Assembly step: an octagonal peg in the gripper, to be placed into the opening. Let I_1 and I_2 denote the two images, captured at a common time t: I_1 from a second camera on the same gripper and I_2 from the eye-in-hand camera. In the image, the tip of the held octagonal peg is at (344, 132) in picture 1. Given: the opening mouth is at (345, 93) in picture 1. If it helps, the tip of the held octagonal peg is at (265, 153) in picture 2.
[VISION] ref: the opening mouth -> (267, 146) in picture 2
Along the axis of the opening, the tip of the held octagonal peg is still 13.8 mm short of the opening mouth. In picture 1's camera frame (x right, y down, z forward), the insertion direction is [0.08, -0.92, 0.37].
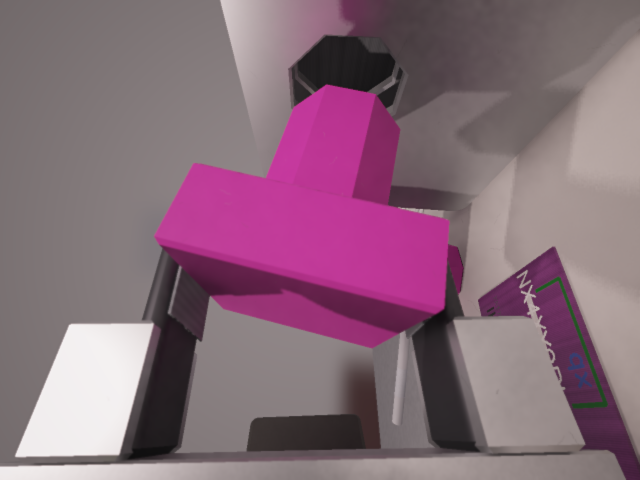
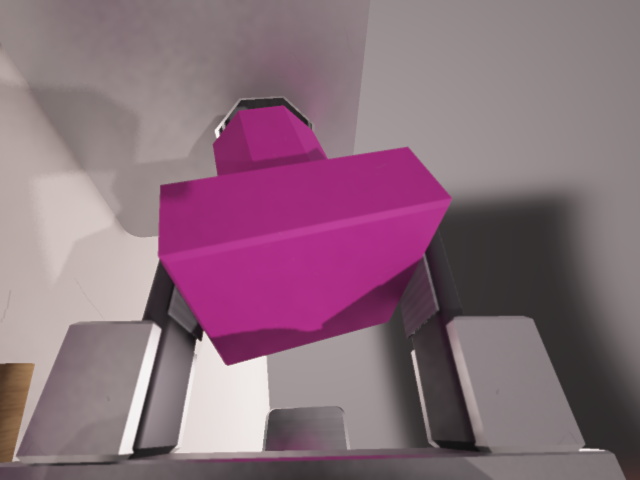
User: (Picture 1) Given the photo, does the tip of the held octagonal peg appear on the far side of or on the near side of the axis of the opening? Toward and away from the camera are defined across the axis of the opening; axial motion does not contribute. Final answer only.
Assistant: Far side
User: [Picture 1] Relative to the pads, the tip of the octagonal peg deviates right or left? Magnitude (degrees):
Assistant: 15.1° right
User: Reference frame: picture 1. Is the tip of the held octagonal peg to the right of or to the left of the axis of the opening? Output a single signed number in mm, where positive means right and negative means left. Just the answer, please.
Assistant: 0.2
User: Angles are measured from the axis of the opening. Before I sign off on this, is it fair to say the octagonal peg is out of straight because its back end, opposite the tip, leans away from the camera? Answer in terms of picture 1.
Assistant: No
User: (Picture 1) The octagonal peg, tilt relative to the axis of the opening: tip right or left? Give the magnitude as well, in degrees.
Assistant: 9.5° right
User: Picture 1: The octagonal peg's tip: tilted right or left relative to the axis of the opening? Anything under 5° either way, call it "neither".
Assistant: Right
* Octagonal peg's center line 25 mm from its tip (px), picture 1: (328, 188)
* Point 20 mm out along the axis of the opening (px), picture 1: (343, 136)
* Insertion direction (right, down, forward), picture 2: [-0.11, -0.74, 0.67]
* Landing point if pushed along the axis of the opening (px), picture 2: (265, 135)
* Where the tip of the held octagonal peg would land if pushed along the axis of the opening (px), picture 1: (345, 104)
